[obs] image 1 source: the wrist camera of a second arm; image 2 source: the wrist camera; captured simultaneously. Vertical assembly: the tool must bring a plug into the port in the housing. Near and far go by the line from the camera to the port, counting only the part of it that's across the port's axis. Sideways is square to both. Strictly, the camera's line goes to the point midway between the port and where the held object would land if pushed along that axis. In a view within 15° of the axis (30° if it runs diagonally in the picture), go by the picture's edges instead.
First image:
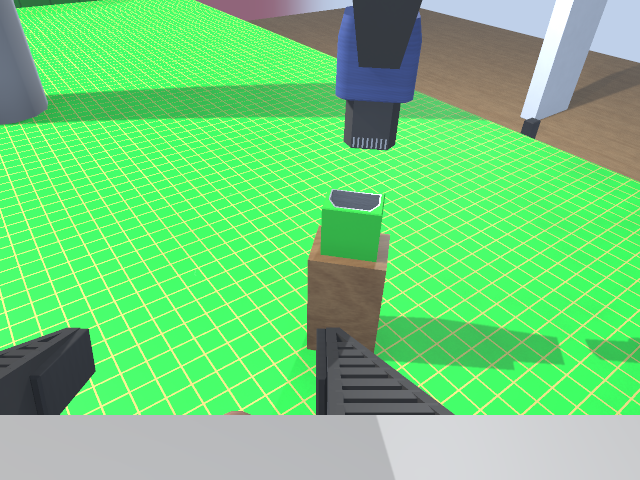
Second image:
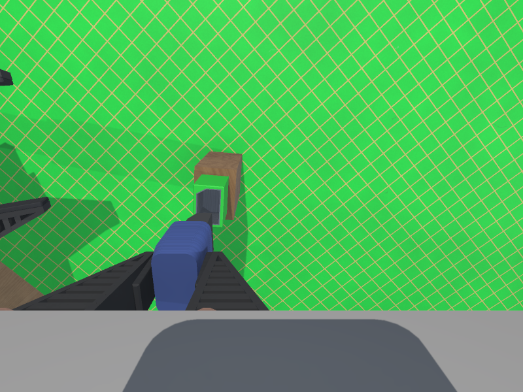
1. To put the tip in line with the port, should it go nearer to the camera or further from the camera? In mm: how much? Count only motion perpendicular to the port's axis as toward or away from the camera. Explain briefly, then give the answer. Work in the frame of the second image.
The second image: tip at [200, 231], port at [208, 206]
The first image: tip at [369, 142], port at [354, 200]
Let g be the gap along the axis, d the offset away from the second image's camera, and s the offset to the right in the second image
s ≈ 1.8 mm
In the second image it looks 11.0 mm out along the axis: 0.37 g + 0.93 d - 0.02 s = 11.0
In the first image it looks 19.7 mm out along the axis: 0.85 g - 0.24 d + 0.48 s = 19.7
Solving: g = 22.9 mm, d = 2.7 mm
Answer: nearer, 2.7 mm

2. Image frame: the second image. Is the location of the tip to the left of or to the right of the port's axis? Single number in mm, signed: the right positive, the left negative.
1.8

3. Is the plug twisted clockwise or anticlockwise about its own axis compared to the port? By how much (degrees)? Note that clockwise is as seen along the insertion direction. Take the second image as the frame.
anticlockwise, 5 degrees

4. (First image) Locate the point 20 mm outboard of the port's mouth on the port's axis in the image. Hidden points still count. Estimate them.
[358, 150]

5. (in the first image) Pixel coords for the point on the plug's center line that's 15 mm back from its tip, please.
[373, 98]

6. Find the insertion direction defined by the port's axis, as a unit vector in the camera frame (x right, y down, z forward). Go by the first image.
[-0.02, 0.79, 0.62]

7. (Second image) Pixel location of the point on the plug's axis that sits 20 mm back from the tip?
[190, 253]

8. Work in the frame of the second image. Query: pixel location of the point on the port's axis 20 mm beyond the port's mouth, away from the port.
[200, 221]

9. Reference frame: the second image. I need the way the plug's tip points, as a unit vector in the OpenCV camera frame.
[0.00, -0.30, 0.95]

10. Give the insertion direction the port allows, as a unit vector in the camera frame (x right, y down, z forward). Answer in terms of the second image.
[0.00, -0.30, 0.95]

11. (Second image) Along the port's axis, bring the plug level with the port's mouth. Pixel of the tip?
[209, 212]

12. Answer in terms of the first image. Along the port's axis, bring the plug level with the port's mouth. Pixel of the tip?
[363, 200]

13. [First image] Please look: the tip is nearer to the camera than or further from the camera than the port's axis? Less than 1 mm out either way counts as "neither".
neither
